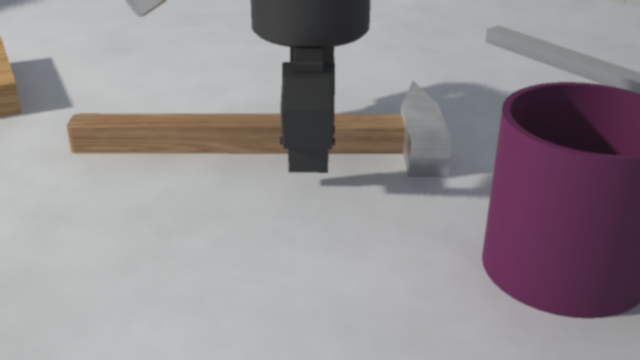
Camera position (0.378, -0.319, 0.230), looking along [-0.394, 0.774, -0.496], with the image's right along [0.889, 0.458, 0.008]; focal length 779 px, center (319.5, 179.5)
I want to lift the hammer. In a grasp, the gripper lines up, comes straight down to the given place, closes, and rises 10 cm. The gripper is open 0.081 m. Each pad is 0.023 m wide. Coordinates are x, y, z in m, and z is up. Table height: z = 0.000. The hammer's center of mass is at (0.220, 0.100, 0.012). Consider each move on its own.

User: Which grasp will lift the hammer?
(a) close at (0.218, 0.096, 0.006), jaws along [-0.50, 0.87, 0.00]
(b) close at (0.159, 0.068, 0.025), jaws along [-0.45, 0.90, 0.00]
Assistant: (a)

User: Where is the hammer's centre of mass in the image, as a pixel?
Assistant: (397, 132)

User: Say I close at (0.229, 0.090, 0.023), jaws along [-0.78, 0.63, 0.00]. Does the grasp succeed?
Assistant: No

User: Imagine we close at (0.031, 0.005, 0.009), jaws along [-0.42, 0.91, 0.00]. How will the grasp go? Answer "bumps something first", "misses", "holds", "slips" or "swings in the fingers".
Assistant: swings in the fingers

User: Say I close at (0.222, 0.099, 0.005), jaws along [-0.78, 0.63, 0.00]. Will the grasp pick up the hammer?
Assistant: No

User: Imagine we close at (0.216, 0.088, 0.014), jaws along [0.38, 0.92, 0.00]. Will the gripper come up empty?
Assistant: Yes.

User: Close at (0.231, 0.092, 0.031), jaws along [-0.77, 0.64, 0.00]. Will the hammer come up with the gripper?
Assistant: No.

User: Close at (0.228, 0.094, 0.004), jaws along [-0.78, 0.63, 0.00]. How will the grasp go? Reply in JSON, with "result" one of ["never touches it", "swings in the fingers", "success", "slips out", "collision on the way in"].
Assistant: {"result": "success"}

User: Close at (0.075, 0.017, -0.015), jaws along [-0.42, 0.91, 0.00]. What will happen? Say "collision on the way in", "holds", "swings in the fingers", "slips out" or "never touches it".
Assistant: collision on the way in

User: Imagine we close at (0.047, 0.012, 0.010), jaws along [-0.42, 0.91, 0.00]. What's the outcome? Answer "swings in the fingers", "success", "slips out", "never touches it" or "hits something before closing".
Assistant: swings in the fingers
